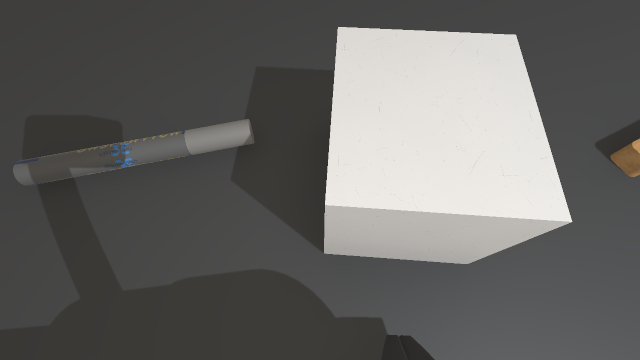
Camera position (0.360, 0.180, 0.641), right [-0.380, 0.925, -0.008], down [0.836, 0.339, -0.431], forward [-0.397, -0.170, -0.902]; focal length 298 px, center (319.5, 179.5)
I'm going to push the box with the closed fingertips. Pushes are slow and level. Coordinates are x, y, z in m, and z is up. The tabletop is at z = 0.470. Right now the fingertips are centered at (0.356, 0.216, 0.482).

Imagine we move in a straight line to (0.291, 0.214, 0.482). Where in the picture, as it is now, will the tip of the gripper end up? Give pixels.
(426, 220)

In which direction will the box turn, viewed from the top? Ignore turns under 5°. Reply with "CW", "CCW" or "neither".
CCW

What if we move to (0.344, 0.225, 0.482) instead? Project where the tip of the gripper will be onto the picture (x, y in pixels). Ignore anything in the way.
(422, 326)
